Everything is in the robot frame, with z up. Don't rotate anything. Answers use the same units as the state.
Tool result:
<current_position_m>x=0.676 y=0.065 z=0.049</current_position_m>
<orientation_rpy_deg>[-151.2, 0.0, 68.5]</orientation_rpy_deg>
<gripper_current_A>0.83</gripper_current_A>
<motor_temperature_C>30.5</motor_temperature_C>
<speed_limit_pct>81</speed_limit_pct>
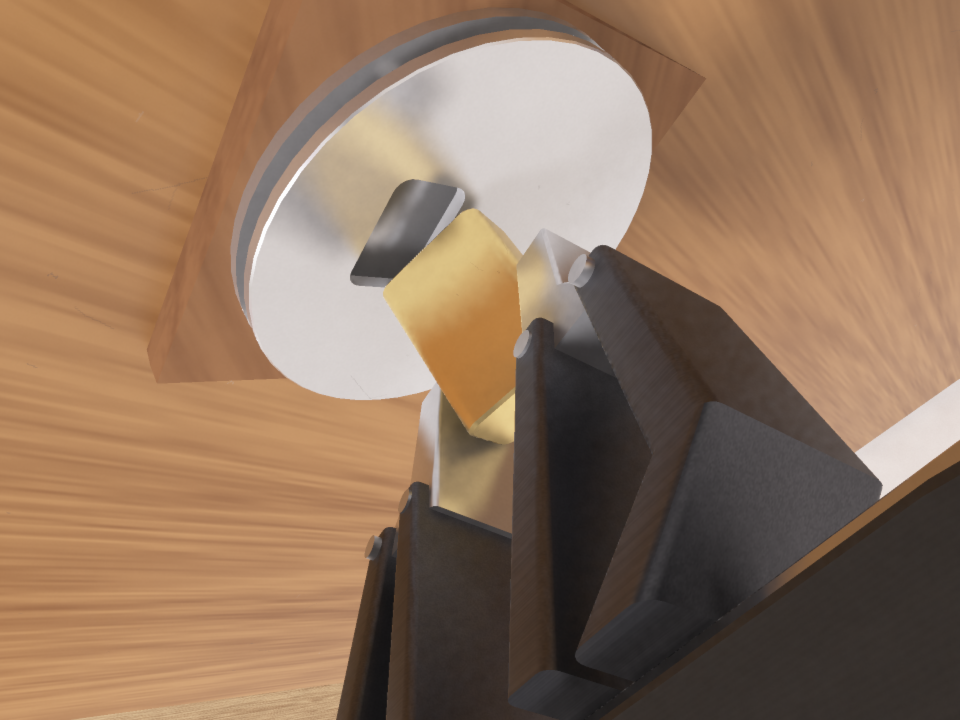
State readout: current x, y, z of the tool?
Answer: x=0.676 y=0.065 z=0.049
